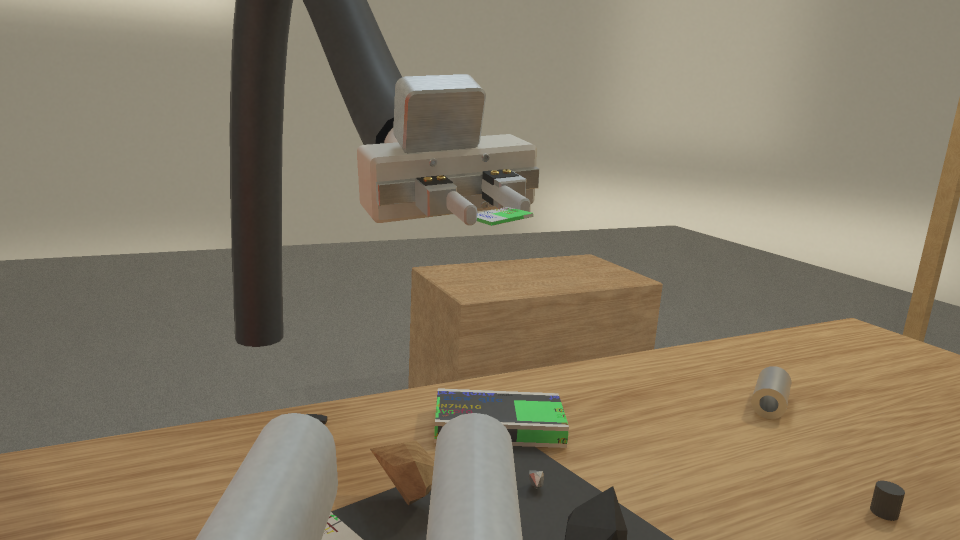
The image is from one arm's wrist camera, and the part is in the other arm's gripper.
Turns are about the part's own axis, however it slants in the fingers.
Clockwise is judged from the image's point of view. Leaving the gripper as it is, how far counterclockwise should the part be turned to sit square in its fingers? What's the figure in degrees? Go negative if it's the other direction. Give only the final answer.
-5

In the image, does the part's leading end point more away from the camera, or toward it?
toward

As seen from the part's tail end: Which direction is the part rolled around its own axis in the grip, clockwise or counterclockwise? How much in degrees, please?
5° clockwise

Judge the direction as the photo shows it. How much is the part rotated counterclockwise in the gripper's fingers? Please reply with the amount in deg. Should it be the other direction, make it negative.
5

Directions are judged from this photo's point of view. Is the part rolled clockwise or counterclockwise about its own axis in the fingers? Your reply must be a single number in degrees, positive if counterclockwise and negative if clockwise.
5
